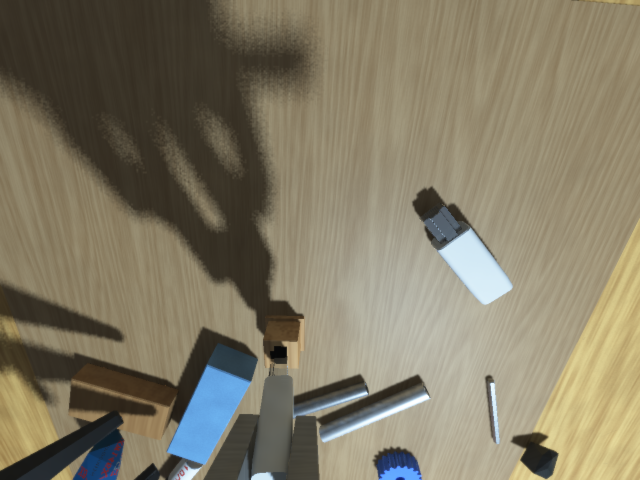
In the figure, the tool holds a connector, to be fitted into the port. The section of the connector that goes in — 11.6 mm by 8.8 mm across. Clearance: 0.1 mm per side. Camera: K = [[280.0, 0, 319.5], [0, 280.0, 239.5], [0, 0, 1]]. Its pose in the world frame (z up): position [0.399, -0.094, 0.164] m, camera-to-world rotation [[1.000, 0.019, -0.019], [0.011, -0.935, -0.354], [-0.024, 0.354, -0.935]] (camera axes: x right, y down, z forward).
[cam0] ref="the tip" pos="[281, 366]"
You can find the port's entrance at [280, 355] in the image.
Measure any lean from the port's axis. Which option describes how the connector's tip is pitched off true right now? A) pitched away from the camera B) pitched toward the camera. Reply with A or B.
A
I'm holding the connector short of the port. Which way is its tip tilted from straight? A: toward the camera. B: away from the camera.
B
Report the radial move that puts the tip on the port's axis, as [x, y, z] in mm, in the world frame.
[-0.9, 3.2, 0.0]
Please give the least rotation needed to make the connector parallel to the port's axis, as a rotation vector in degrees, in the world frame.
[4, -5, 0]
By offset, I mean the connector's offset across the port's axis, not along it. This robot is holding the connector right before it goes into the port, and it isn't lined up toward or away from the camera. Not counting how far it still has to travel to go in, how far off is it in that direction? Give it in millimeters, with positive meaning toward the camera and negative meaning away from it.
-3.0 mm
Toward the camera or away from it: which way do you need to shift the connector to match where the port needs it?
Toward
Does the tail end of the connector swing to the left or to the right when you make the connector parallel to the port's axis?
Left
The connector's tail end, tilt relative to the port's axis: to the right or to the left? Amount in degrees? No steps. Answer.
5° right
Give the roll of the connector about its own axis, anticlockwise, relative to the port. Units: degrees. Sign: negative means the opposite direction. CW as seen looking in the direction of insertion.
0
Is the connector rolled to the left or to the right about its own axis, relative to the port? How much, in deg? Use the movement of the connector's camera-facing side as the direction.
0°
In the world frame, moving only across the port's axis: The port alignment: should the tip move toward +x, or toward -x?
-x
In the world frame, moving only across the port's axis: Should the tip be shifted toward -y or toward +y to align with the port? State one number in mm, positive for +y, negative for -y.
3.2
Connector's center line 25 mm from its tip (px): [277, 409]
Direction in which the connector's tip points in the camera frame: [-0.07, -0.29, 0.95]
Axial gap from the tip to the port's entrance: 4.7 mm
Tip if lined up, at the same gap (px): [279, 362]
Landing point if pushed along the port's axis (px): [282, 360]
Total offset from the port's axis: 3.4 mm
